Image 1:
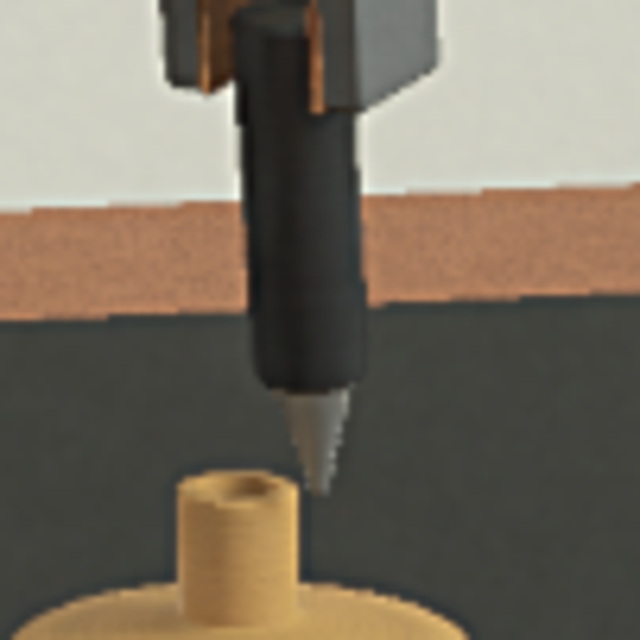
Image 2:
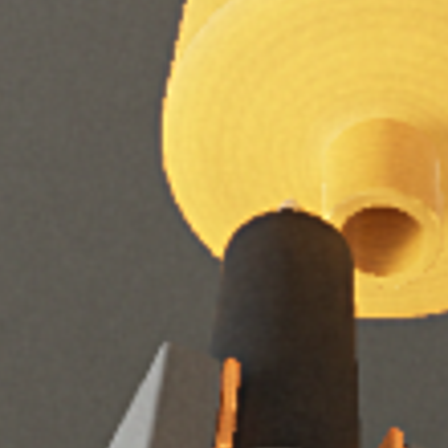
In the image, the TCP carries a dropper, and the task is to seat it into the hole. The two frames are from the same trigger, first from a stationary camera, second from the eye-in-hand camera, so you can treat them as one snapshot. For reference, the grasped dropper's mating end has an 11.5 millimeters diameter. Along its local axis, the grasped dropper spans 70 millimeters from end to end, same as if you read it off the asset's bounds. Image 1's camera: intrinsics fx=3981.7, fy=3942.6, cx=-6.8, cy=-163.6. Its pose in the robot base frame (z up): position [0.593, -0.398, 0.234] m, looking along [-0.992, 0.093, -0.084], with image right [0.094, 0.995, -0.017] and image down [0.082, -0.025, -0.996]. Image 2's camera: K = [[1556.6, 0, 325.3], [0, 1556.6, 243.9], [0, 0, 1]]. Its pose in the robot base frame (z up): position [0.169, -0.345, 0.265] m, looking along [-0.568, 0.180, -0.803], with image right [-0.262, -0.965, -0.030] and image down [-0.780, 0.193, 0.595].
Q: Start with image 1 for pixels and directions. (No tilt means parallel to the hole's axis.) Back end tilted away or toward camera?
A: toward
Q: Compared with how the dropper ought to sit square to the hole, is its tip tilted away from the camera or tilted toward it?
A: Away from the camera
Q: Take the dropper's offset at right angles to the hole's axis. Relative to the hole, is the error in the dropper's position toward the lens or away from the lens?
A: Toward the lens
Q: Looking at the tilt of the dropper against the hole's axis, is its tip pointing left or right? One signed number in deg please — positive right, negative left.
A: 2.8
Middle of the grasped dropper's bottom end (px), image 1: [318, 489]
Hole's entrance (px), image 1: [236, 486]
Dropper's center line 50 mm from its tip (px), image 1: [298, 152]
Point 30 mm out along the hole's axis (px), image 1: [234, 278]
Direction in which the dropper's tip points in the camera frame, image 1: [0.08, 0.96, 0.25]
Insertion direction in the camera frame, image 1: [0.02, 1.00, 0.08]
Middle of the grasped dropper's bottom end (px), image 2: [290, 206]
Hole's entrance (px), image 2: [381, 241]
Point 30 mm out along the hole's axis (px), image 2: [380, 389]
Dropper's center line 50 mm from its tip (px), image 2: [280, 408]
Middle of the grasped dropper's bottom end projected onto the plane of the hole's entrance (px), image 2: [291, 198]
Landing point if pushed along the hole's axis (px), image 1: [319, 501]
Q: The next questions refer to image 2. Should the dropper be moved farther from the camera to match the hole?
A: Yes
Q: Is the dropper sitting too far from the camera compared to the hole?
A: No
